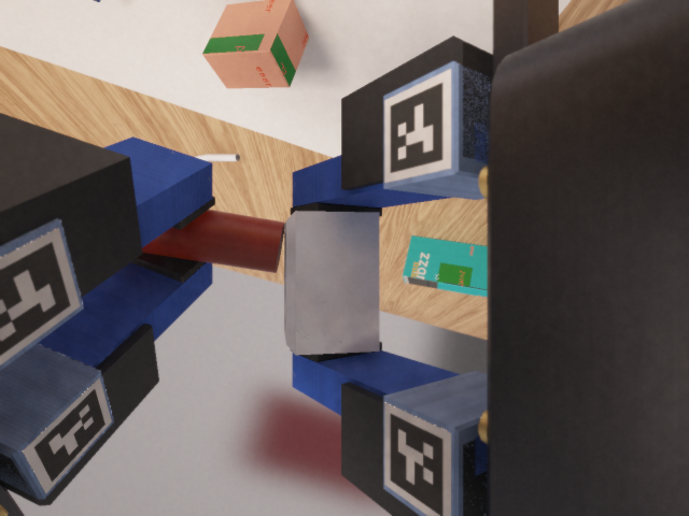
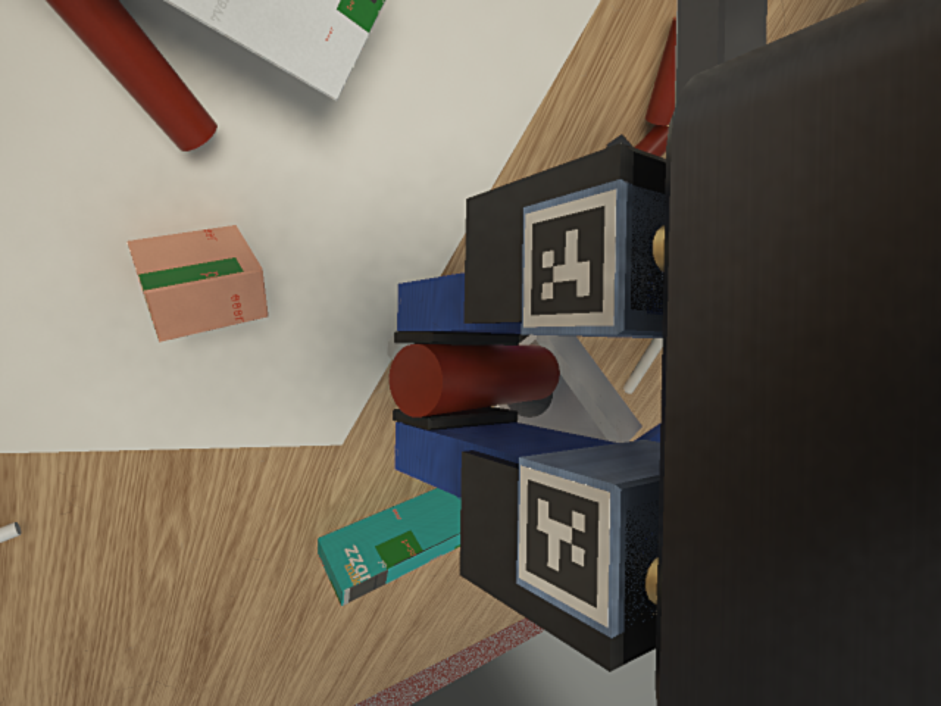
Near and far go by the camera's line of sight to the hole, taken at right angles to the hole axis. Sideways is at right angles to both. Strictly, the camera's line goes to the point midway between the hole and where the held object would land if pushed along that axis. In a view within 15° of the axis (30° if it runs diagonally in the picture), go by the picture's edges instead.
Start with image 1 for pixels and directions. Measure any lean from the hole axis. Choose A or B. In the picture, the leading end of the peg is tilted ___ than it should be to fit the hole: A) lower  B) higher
A
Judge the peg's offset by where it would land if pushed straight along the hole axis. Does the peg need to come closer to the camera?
No.
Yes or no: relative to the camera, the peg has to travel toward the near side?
No
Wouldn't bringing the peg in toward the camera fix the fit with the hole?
No
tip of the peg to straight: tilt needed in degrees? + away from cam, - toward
+4.4°
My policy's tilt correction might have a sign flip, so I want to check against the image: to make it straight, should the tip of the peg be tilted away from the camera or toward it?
The tip should be tilted away from the camera.
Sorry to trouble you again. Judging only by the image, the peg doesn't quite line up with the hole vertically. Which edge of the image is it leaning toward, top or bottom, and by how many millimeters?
Top, 2.2 mm
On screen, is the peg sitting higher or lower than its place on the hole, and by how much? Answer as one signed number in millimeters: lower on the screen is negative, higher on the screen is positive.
+2.2 mm
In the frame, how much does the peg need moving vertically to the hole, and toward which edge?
2.2 mm, toward the bottom edge
